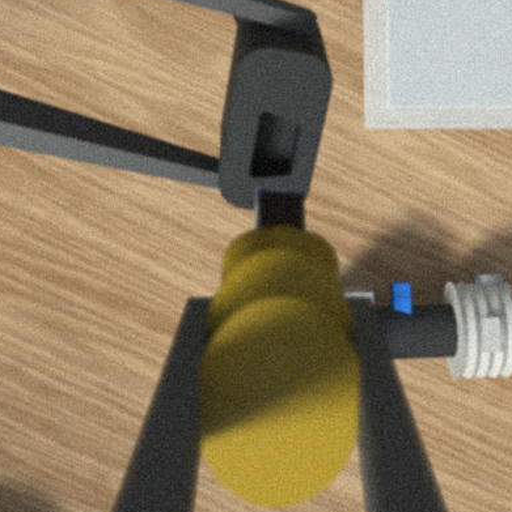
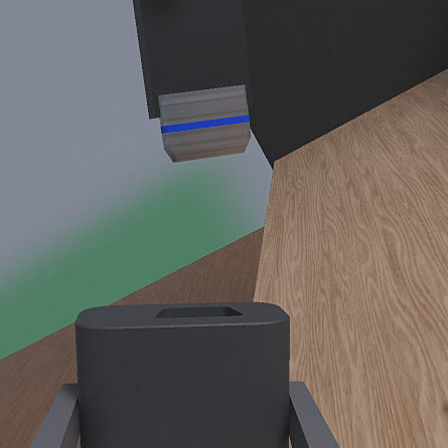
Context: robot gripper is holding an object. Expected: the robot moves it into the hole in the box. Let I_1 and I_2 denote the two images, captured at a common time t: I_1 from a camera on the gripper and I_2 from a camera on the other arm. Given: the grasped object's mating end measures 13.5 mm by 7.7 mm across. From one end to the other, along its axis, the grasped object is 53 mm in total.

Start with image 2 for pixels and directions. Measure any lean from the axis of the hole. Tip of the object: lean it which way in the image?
Left

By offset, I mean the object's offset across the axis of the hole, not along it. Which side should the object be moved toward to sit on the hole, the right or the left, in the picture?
left

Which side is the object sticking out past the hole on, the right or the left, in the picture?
right

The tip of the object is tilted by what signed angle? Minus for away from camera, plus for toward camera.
-4°
